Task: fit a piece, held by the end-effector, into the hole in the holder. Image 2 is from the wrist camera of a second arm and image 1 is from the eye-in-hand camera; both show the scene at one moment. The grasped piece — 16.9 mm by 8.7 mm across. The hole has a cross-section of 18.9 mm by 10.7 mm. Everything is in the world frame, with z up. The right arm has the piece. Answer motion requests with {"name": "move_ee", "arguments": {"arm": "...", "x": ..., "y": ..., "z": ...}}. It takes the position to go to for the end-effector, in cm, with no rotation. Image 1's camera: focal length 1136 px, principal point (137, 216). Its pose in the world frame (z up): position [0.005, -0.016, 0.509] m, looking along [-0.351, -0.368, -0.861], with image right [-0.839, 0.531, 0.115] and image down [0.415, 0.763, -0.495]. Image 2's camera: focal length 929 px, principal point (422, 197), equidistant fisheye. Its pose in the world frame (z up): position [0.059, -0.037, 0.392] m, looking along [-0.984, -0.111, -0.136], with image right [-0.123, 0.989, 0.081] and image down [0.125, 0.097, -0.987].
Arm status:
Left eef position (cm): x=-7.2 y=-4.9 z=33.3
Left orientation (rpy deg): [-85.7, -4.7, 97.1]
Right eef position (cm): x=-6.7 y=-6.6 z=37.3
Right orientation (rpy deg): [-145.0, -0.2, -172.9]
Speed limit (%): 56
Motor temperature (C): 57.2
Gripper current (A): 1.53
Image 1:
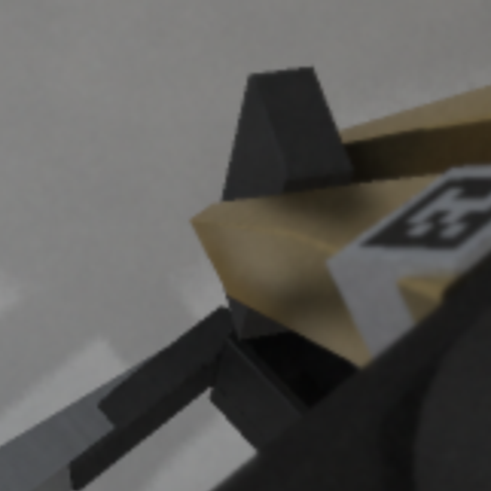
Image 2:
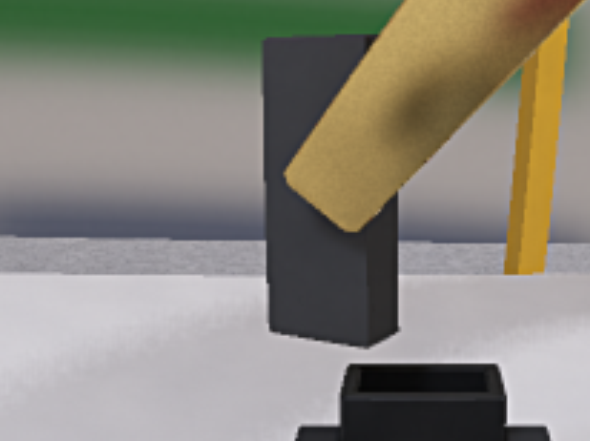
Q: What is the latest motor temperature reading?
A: 57.2 C
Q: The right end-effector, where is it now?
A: x=-6.7 y=-6.6 z=37.3
